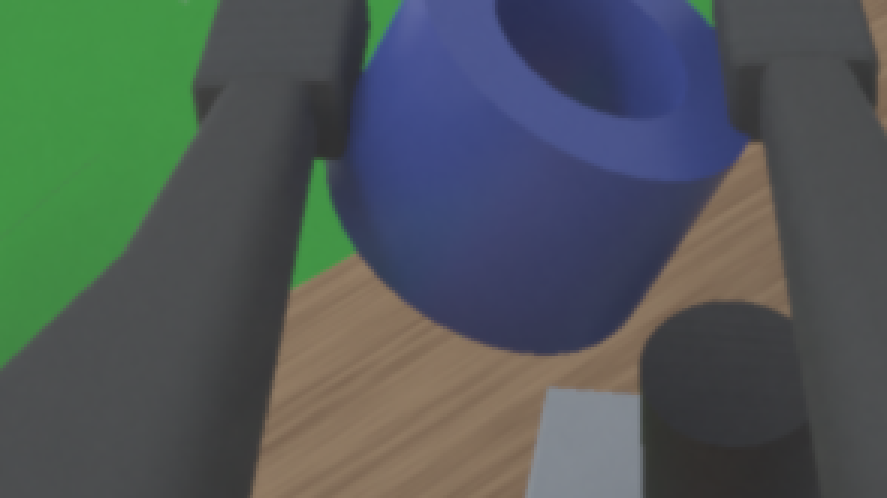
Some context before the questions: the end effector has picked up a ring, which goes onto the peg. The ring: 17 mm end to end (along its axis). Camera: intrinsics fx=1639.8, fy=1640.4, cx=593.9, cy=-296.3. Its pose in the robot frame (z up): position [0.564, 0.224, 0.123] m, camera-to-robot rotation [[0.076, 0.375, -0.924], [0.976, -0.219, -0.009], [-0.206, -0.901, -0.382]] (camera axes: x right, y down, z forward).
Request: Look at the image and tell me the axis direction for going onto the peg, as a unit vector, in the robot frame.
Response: [-0.04, -0.17, -0.98]
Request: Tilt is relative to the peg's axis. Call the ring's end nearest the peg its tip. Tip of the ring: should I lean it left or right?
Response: Right.
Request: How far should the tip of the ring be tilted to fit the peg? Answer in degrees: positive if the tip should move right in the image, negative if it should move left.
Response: +29°
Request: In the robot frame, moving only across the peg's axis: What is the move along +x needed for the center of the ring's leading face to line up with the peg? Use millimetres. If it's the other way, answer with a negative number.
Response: 4
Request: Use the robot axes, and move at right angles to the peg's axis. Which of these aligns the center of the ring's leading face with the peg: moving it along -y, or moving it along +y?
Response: +y
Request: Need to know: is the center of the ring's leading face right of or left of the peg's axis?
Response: left
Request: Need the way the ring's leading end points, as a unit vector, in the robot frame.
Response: [-0.08, -0.62, -0.78]
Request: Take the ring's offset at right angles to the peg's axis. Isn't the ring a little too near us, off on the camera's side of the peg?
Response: No
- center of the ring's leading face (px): (486, 210)
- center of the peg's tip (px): (731, 369)
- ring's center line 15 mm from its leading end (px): (580, 58)
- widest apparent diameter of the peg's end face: 187 px
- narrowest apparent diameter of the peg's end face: 145 px
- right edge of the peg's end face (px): (824, 365)
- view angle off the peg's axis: 44°
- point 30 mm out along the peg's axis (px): (732, 31)
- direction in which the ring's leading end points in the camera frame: [-0.45, 0.81, 0.37]
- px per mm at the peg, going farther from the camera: 10.7
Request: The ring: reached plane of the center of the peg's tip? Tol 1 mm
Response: no
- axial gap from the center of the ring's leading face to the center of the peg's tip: 13 mm
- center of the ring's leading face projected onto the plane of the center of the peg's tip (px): (496, 348)
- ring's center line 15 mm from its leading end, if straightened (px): (473, 37)
